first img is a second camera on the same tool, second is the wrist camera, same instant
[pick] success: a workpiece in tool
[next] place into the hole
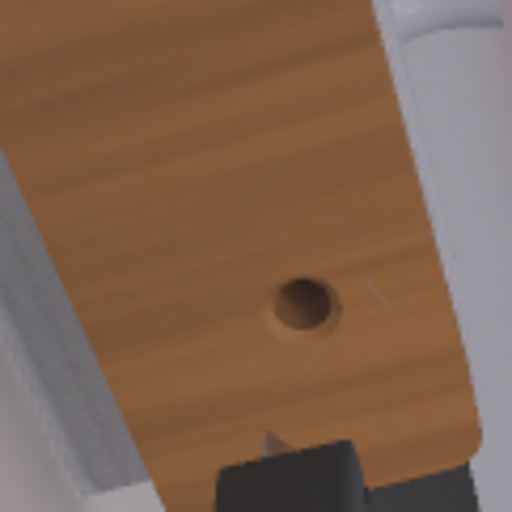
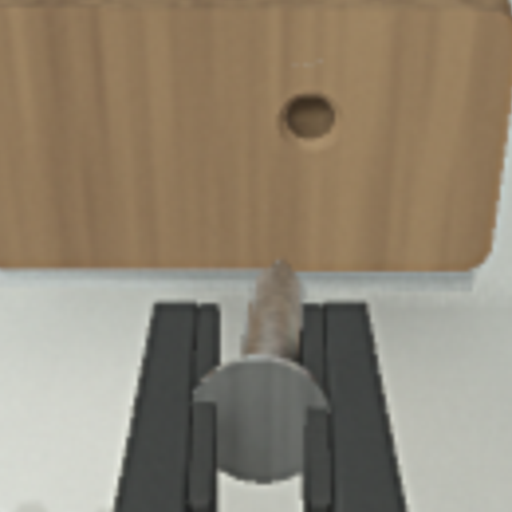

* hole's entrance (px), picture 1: [302, 310]
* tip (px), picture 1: [268, 435]
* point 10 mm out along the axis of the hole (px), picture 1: [305, 361]
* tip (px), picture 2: [281, 261]
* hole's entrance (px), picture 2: [310, 122]
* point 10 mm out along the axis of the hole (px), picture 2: [312, 161]
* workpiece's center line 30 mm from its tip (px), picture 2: [266, 381]
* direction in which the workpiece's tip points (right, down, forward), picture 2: [0.07, -0.49, 0.87]
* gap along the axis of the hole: 27.1 mm
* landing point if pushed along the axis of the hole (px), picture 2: [281, 143]
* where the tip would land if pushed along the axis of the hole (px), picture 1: [264, 289]
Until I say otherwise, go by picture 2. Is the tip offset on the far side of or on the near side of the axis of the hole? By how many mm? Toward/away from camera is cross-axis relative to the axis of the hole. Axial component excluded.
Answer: far side, 3.1 mm
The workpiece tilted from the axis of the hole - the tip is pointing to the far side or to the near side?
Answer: far side
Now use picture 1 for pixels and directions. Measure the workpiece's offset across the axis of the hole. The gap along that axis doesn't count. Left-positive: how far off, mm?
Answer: 4.0 mm
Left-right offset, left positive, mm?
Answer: 4.0 mm
